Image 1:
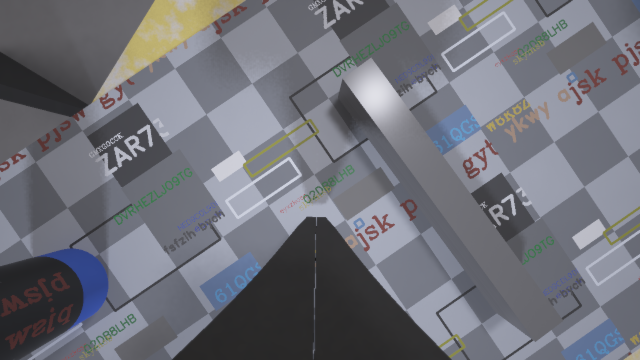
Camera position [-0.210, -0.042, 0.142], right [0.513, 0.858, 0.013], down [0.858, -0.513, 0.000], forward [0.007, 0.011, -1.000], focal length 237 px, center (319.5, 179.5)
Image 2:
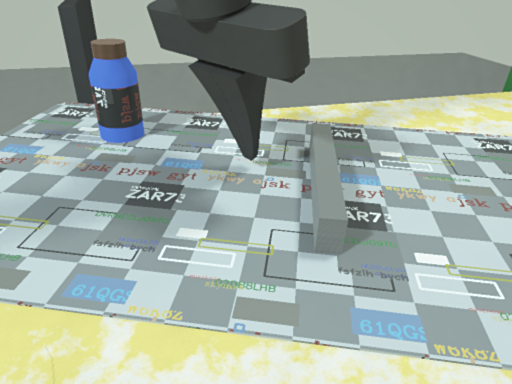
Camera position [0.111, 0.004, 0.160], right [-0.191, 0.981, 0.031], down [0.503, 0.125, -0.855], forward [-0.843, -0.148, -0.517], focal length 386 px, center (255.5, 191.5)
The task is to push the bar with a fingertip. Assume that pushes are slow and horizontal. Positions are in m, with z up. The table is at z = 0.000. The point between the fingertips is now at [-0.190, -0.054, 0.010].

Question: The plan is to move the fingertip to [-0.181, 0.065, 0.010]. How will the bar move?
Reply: It slides, and turns clockwise by about 45° (seen from above).

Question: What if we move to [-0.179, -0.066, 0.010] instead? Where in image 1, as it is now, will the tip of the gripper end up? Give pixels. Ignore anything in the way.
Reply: [308, 249]
